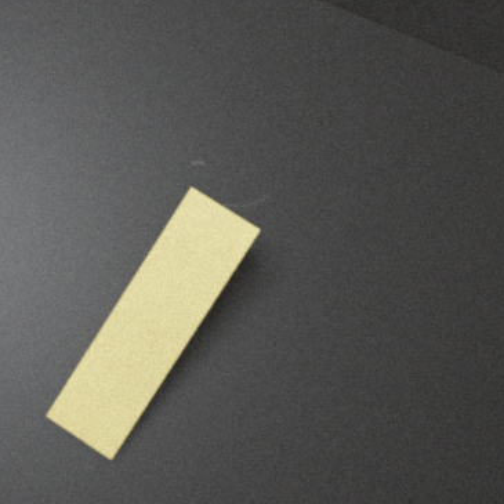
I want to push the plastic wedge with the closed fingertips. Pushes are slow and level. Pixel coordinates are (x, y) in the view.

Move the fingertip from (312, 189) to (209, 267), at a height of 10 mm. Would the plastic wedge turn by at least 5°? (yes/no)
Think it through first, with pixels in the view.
In the view, it goes mostly left.
The center of mass is at (169, 296).
The push's line passes through the center of mass.
Pushing left, through the center of mass, slides it with almost no turn.
Answer: no
